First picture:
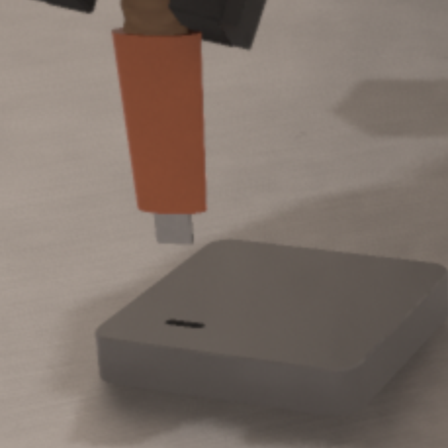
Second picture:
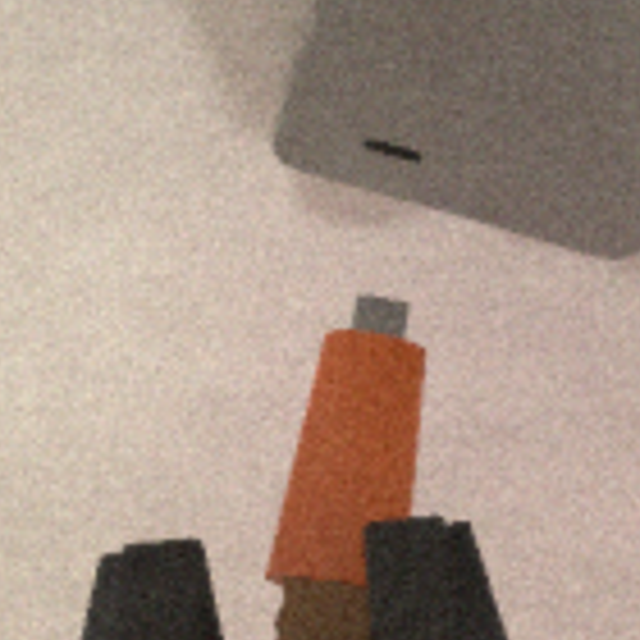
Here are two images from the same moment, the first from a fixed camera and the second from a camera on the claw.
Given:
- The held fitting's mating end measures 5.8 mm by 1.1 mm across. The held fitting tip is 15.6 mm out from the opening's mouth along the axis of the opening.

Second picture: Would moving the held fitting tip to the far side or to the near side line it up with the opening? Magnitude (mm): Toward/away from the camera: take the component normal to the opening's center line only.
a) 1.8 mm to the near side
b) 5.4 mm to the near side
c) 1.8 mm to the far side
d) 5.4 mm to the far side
b
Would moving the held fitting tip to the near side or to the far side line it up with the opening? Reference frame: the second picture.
near side
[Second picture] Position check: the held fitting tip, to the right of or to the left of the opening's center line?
right
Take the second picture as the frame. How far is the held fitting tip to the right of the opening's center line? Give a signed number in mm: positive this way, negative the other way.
+1.5
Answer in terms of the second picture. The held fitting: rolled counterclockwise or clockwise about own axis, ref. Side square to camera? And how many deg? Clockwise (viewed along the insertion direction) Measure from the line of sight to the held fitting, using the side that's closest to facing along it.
Can't tell exactly from this view: somewhere between 26 degrees clockwise and 6 degrees counterclockwise. I'd look again from closer, or from another side.
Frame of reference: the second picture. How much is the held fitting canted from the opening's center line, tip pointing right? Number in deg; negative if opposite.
0
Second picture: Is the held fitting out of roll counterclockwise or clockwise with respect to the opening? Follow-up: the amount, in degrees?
10 degrees counterclockwise
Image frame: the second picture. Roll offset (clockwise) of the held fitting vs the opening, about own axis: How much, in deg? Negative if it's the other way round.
-10
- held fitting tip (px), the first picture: [175, 242]
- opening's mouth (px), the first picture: [185, 323]
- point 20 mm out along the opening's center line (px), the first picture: [174, 201]
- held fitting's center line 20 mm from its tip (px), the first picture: [163, 113]
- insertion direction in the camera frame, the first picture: [0.02, 0.92, 0.39]
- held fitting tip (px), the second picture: [382, 300]
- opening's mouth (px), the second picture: [393, 150]
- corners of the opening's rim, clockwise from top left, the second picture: [367, 138], [422, 154], [418, 162], [363, 146]
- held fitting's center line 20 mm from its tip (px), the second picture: [353, 472]
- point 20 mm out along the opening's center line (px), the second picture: [366, 306]
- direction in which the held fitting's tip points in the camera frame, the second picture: [0.16, -0.88, 0.44]
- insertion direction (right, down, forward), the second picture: [0.16, -0.88, 0.44]
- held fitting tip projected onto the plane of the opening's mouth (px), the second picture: [402, 182]
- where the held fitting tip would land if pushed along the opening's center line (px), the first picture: [183, 338]
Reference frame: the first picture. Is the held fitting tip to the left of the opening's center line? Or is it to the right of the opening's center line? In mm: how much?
0.4 mm left
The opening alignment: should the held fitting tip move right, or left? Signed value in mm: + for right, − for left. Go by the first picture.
+0.4
